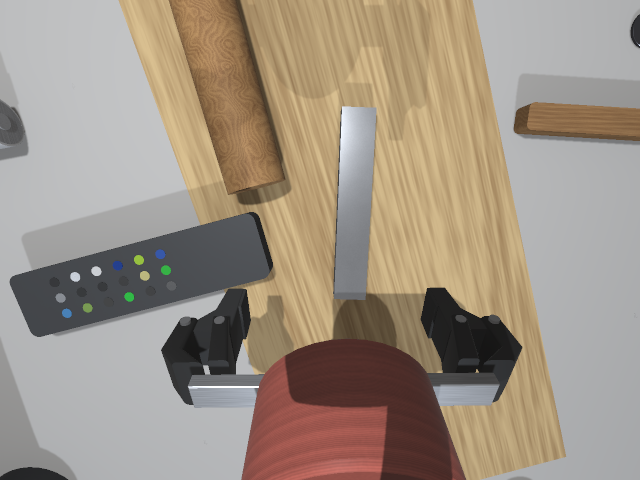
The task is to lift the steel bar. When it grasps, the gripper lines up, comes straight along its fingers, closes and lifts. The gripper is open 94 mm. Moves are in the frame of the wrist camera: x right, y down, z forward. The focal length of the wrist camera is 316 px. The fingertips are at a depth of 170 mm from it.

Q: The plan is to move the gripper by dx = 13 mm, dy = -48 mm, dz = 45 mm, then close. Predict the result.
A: The fingers miss it, and close on air.

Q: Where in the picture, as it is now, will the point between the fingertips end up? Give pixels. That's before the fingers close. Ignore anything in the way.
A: [351, 220]

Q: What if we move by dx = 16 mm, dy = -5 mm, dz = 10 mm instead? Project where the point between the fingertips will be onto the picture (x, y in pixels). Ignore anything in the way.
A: [362, 292]

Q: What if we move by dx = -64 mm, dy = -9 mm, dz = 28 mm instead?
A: [231, 280]
